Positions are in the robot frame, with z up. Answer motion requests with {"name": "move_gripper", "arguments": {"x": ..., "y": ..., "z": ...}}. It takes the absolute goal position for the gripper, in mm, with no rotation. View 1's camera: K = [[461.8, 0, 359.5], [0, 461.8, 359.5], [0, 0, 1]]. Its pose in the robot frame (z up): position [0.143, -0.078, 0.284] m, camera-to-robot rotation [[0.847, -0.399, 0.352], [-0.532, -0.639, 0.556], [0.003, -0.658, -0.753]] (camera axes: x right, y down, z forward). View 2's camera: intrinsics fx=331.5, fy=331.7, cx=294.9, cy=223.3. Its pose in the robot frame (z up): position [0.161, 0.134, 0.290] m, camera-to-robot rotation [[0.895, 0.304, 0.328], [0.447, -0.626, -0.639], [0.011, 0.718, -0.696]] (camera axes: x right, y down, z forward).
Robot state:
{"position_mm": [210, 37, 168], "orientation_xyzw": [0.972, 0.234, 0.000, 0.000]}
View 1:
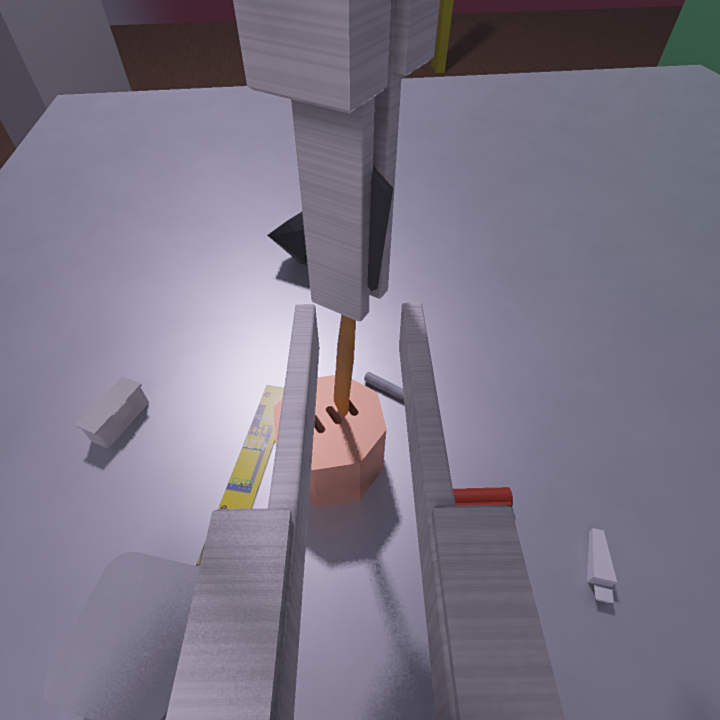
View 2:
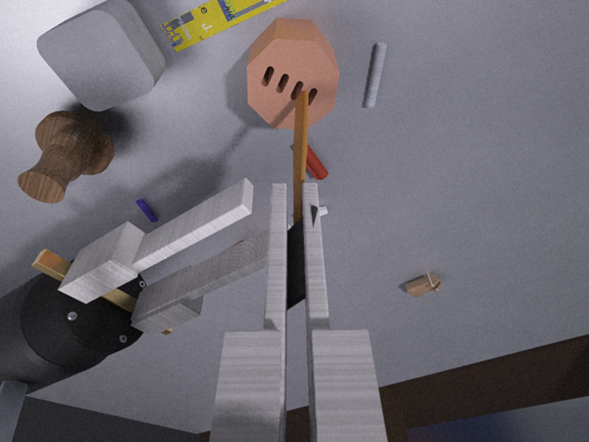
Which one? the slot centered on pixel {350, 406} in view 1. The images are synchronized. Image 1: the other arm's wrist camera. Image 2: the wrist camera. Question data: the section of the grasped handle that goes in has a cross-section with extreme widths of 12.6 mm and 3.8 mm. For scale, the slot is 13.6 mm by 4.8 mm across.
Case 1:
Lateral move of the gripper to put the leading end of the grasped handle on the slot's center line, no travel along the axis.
{"name": "move_gripper", "arguments": {"x": 216, "y": 37, "z": 168}}
